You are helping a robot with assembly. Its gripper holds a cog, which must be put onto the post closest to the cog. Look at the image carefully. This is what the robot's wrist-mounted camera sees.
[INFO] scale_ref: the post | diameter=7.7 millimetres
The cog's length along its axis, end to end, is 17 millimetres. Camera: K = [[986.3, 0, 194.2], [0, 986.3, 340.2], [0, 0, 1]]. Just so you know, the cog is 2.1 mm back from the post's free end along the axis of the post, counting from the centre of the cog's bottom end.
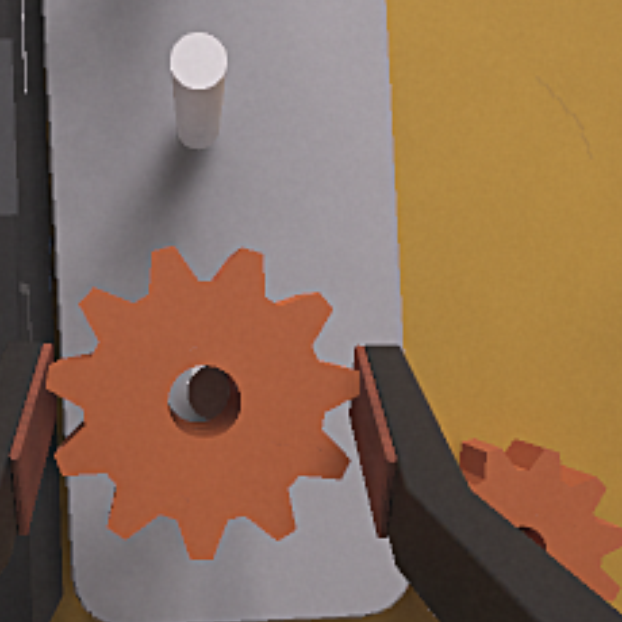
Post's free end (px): (215, 392)
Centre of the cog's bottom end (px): (197, 390)
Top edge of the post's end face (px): (215, 363)
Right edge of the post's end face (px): (244, 392)
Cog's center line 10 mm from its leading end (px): (201, 396)
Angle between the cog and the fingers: 27°
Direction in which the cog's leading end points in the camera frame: [-0.04, -0.03, 1.00]
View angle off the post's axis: 3°
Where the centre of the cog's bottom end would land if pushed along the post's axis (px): (197, 389)
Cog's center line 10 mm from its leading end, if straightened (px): (197, 394)
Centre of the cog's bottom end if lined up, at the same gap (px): (216, 393)
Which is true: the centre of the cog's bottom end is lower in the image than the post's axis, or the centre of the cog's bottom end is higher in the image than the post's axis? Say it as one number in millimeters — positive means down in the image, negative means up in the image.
0
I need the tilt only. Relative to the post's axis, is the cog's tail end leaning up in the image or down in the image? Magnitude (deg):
2° down
